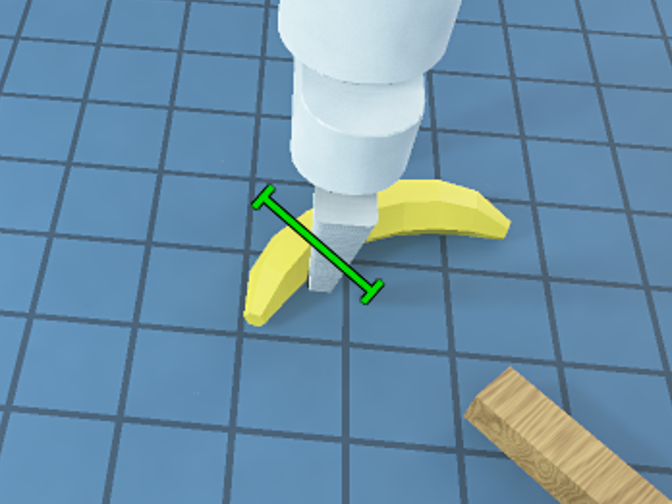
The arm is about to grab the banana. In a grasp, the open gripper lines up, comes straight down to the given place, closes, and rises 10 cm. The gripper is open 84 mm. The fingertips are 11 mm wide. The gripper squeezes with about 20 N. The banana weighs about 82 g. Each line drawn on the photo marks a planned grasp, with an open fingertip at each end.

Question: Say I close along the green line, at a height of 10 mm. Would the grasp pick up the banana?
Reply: Yes.
